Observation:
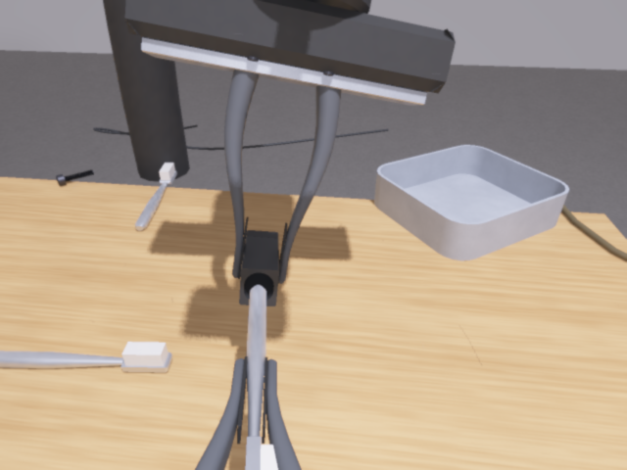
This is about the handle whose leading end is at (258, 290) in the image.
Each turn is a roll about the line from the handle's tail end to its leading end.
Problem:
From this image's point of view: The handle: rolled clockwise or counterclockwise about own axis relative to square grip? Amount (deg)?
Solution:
0°
